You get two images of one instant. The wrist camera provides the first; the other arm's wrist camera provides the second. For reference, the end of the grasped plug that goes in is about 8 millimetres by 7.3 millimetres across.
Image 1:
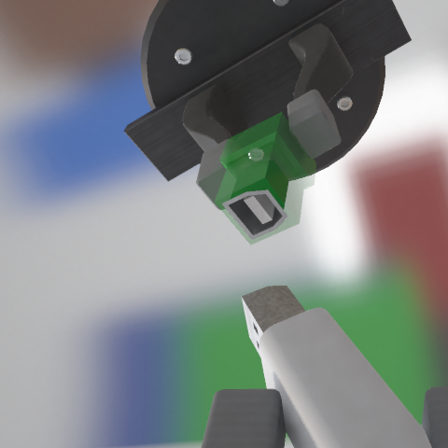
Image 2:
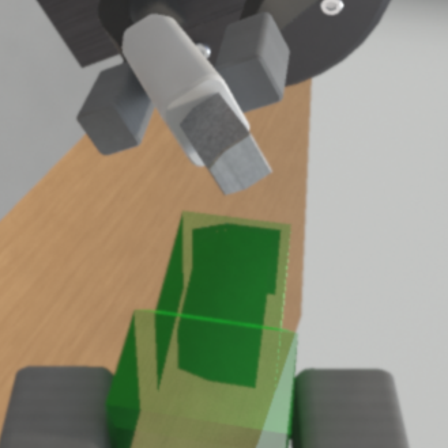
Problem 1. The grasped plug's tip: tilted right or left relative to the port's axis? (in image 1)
left
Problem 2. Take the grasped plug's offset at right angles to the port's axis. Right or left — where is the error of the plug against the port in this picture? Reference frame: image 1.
Right
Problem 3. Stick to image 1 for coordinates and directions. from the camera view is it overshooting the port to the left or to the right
to the right
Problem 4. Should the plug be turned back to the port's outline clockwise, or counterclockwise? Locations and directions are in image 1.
counterclockwise
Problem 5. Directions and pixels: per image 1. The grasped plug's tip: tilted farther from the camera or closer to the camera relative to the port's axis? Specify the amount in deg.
farther, 17 deg
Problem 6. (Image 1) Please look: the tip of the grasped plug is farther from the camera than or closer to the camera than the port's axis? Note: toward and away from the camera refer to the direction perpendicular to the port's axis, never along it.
farther
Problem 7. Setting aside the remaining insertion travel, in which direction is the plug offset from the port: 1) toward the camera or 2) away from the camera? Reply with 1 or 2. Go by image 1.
2
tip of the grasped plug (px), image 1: (267, 307)
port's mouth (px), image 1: (257, 212)
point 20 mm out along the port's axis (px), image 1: (238, 290)
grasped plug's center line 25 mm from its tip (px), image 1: (341, 422)
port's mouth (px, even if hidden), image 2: (234, 257)
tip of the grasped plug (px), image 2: (239, 168)
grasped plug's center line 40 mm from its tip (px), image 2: (153, 45)
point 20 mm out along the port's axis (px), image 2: (255, 140)
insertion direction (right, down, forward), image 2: [-0.16, 0.52, -0.84]
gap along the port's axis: 2.01 cm
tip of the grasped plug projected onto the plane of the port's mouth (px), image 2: (215, 287)
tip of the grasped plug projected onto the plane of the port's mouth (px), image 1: (281, 227)
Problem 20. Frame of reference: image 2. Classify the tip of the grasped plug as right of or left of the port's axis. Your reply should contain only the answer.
left
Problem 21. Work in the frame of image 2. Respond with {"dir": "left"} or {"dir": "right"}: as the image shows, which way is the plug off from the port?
{"dir": "left"}
